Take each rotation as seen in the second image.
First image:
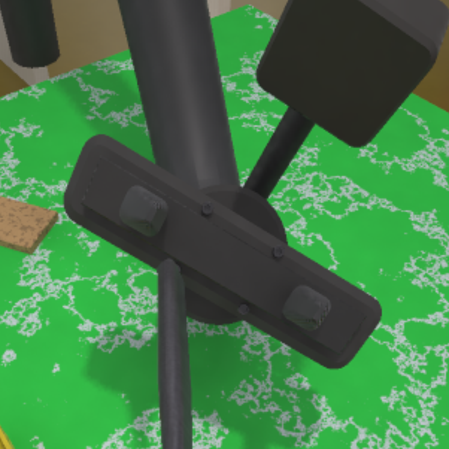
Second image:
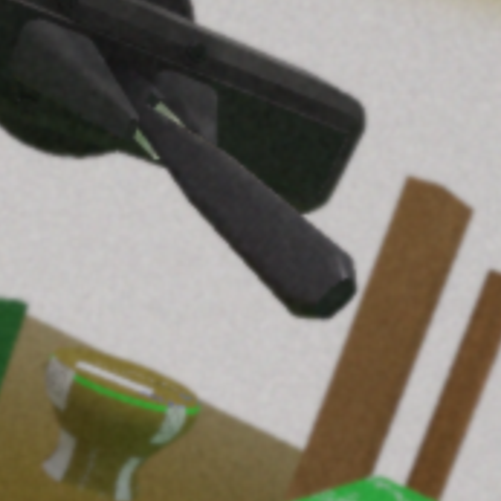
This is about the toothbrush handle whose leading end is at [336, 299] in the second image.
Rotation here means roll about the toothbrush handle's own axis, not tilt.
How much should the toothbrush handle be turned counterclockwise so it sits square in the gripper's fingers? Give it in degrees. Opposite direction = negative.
24
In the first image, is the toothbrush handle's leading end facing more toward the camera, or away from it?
away
